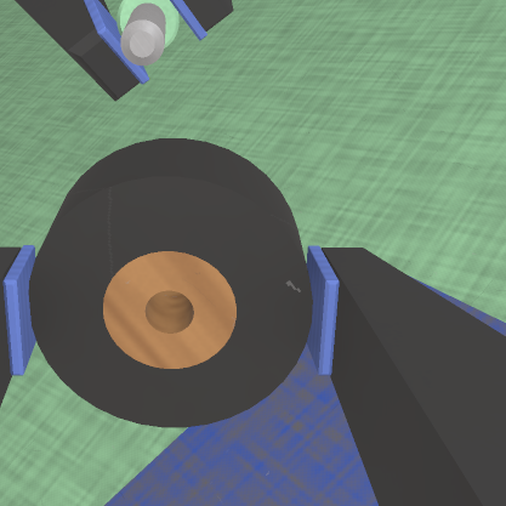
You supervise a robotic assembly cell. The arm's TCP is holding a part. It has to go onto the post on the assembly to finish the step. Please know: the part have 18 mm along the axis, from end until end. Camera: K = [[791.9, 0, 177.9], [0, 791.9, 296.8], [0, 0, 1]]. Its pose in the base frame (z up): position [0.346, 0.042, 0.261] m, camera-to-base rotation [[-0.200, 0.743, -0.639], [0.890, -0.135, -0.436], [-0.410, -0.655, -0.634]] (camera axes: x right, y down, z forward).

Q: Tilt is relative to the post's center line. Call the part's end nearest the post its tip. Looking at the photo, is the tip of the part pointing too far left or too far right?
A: It's pointing too far right.

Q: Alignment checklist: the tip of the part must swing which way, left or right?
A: left

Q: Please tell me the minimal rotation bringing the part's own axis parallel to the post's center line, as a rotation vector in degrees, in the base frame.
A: [-1, -1, 3]

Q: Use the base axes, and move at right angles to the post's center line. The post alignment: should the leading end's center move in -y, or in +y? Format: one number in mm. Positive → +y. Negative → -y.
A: +5.7

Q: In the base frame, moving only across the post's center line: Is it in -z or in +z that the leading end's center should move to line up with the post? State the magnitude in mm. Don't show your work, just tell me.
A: +z, 29.7 mm

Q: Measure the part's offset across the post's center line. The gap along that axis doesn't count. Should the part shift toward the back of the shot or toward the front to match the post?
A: Toward the front

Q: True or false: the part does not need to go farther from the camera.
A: True

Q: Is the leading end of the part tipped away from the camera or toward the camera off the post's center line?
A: toward
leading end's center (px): (175,257)
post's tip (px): (142,44)
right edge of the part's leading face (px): (299,266)
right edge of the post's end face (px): (154,45)
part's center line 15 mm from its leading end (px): (170,302)
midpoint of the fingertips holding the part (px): (171,288)
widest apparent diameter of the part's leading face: 248 px
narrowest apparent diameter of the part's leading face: 225 px
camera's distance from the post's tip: 11.8 cm
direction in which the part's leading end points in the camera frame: [0.04, -0.46, 0.89]
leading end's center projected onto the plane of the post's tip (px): (175,254)
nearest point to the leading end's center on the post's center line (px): (141,45)
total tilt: 3.7°
